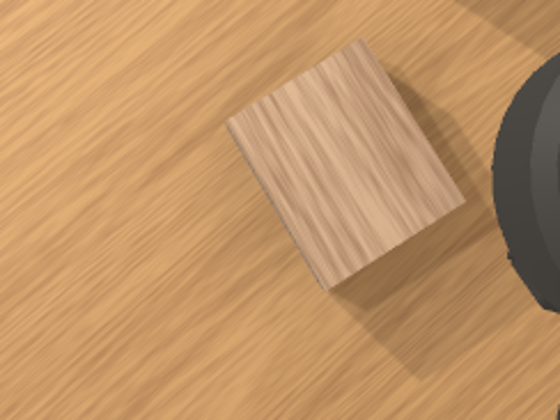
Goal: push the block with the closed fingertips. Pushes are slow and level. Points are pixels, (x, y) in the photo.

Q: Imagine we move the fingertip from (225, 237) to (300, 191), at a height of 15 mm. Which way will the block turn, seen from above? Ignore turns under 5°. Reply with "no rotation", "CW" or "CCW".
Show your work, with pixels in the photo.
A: In the photo, it goes mostly right.
The center of mass is at (340, 162).
The push's line passes through the center of mass.
Pushing right, through the center of mass, slides it with almost no turn.
Answer: no rotation
